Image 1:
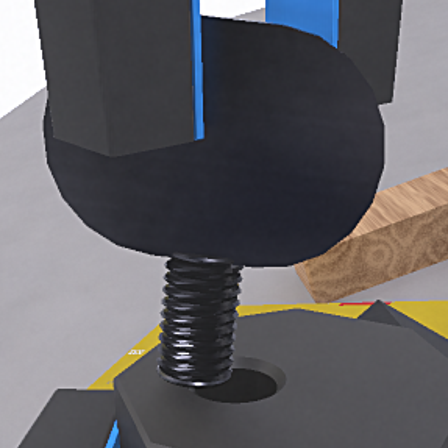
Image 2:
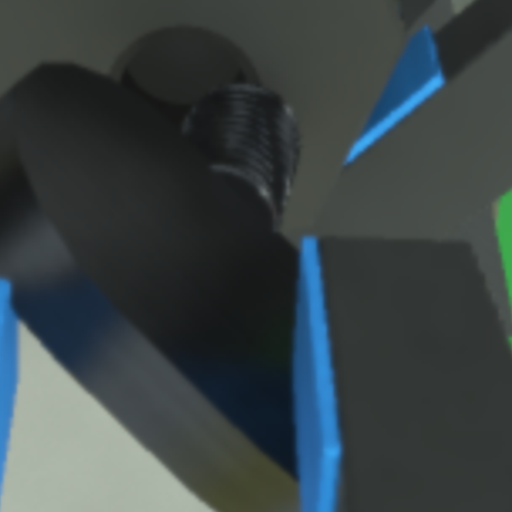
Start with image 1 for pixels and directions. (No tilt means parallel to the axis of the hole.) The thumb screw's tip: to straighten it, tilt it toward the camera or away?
Away, by 5.3°.

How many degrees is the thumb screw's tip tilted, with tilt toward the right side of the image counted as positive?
-6.7°

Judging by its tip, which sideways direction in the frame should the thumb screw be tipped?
Right

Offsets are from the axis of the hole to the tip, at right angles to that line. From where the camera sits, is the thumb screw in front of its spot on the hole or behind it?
in front

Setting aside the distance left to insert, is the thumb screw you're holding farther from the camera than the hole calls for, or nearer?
Nearer

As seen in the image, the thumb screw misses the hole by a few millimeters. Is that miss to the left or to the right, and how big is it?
To the left, 4.4 mm
